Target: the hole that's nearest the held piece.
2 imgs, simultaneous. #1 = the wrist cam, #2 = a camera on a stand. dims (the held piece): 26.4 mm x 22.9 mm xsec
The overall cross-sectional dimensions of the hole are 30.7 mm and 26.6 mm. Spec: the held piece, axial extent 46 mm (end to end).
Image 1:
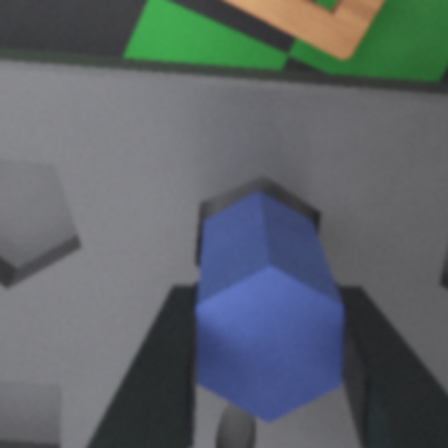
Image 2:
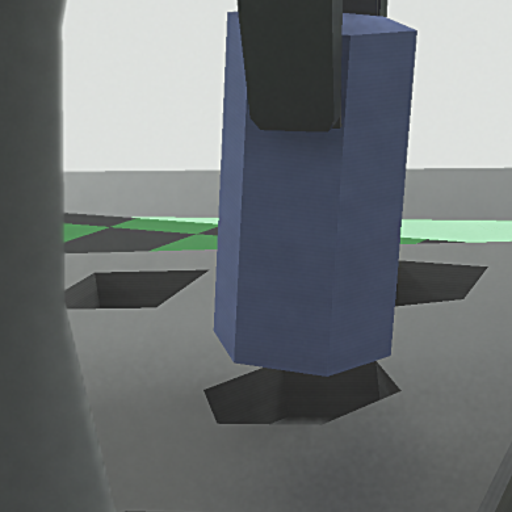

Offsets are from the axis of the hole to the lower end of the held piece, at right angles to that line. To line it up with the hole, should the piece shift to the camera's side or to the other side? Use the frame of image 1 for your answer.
the other side
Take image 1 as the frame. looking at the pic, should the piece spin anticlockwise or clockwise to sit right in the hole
clockwise
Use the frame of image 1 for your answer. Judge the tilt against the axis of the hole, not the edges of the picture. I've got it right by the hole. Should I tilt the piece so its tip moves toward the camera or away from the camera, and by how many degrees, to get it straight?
Tip toward the camera, 10°
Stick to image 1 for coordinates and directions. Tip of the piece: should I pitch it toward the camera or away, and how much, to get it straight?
Toward, 10°
